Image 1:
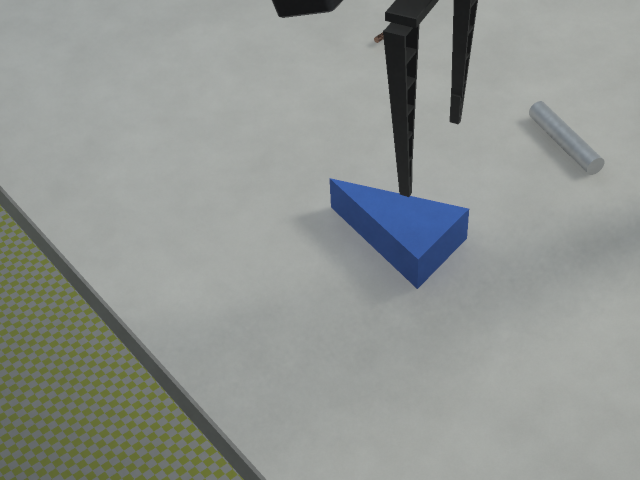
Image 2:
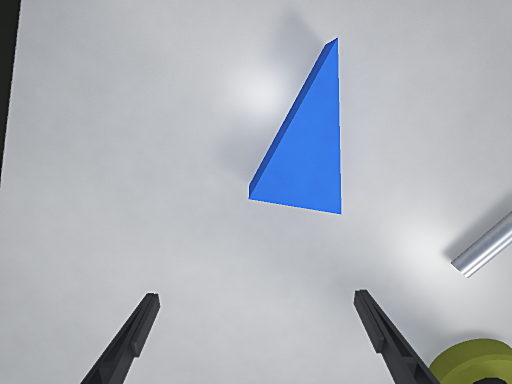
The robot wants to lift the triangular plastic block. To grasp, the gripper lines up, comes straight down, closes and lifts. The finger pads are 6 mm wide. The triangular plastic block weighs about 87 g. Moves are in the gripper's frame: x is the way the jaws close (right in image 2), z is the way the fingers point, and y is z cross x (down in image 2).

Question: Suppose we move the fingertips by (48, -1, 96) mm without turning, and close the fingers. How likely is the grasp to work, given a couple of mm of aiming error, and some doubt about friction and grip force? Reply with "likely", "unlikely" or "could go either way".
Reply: unlikely

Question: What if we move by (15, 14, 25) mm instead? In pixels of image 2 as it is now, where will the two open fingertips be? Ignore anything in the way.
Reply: (211, 285) and (364, 283)

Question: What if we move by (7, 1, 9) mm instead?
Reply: (183, 285) and (362, 282)

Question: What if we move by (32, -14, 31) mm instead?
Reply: (246, 226) and (404, 224)

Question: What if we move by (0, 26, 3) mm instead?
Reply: (170, 344) and (344, 341)
